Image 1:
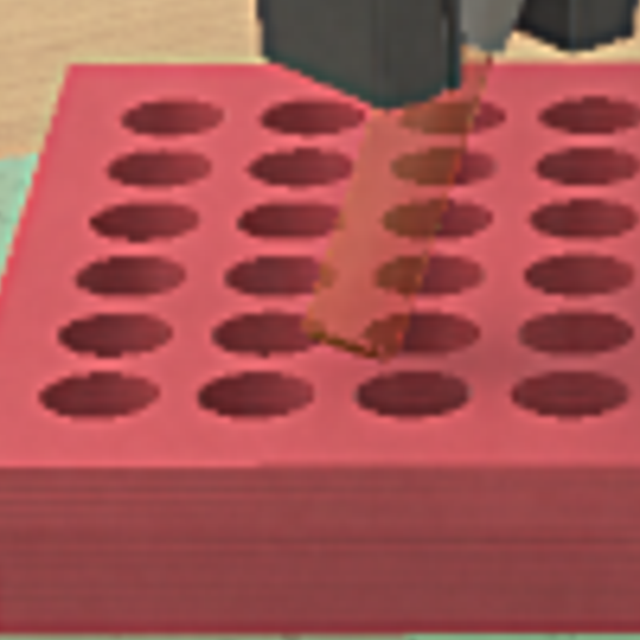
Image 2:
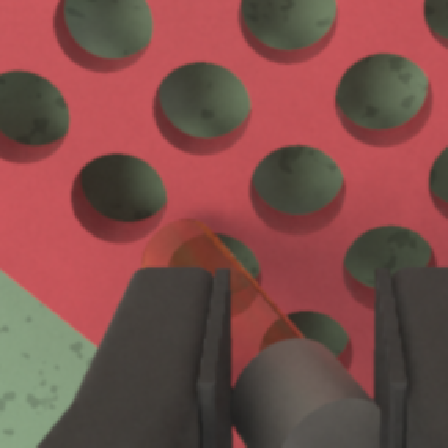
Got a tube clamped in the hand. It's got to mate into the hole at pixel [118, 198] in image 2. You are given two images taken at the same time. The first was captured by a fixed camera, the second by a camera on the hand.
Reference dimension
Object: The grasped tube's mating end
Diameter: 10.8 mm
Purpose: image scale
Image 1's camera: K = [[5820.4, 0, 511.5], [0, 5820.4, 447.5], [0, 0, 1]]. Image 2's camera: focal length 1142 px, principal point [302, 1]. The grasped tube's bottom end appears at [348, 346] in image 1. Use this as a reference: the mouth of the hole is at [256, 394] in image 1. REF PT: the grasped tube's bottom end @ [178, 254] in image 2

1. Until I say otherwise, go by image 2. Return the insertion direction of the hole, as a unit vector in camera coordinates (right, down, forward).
[0.00, -0.22, 0.98]

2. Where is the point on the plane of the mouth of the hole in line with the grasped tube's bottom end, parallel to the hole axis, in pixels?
[182, 238]

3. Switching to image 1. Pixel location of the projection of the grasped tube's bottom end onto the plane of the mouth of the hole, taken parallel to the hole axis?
[349, 389]

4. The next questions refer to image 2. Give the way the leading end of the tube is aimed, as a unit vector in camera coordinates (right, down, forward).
[-0.41, -0.22, 0.88]

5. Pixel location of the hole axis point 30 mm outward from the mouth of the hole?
[77, 301]

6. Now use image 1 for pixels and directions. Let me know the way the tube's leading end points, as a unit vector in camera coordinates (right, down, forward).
[-0.31, 0.94, 0.14]

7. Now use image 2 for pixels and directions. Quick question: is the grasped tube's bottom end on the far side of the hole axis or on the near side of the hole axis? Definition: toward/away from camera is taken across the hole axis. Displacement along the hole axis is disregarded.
far side

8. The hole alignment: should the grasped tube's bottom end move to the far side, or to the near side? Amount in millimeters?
near side, 2.8 mm

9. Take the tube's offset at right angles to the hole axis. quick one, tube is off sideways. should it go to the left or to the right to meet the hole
to the left

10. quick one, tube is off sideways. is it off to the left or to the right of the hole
to the right

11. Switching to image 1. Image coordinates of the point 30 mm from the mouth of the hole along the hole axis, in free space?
[245, 142]

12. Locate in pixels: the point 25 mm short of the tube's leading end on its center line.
[417, 133]

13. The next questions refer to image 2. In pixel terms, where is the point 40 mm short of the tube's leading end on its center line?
[300, 412]

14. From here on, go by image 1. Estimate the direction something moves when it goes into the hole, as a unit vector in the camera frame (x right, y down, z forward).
[0.02, 0.91, 0.40]

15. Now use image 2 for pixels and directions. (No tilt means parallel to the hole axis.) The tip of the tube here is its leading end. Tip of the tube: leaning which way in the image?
Left

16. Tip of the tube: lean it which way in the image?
Right

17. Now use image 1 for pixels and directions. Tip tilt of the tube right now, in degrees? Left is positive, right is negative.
+20°

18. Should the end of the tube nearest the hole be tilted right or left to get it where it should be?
right
